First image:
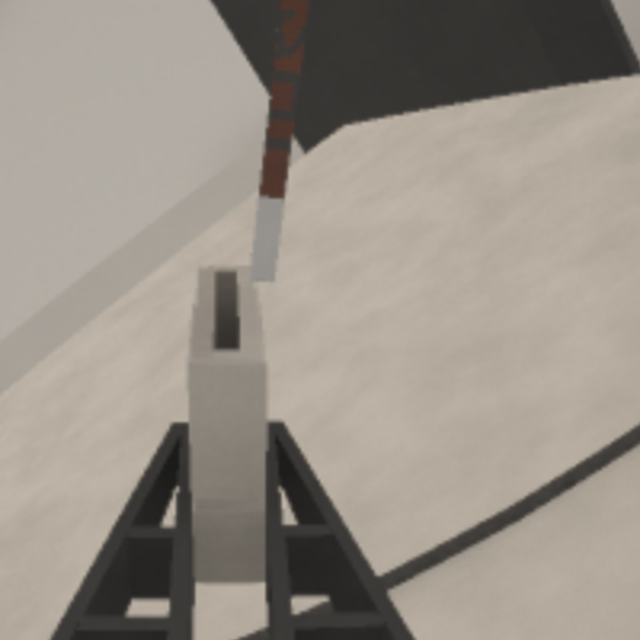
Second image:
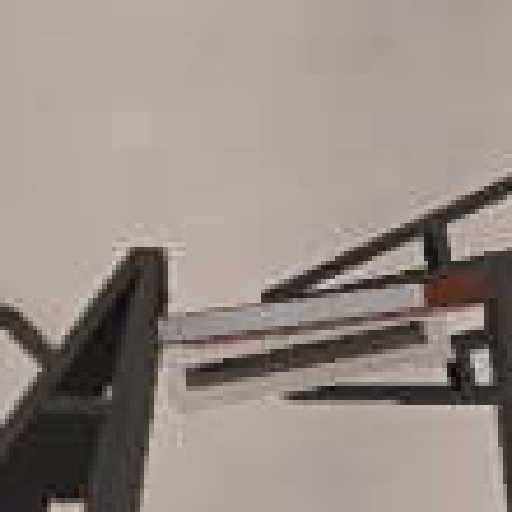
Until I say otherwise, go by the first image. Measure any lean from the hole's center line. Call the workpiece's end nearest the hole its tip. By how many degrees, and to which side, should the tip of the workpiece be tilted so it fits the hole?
6.2° to the right

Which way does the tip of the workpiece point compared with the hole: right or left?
Left

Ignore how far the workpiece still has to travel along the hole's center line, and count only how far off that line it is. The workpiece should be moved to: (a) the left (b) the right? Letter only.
a

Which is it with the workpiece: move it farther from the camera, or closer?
Move it farther from the camera, 3.4 mm.
